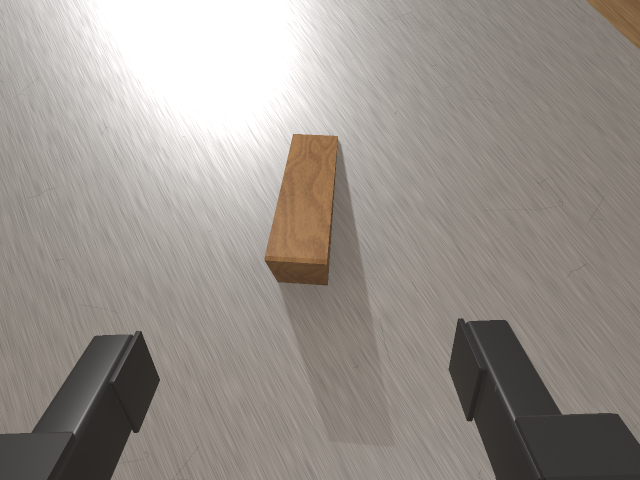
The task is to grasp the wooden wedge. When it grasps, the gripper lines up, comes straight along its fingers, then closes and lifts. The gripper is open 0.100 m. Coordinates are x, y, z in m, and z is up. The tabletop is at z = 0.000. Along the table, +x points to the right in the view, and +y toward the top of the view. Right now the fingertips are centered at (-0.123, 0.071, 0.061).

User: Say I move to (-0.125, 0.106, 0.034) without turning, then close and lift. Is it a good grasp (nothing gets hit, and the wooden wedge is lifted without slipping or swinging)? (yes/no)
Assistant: yes

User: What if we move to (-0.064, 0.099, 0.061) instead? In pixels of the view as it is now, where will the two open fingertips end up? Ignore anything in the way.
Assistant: (327, 272) and (615, 260)

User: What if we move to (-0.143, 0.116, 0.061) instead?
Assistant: (115, 228) and (385, 217)

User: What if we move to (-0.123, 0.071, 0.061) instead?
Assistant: (152, 355) and (452, 344)
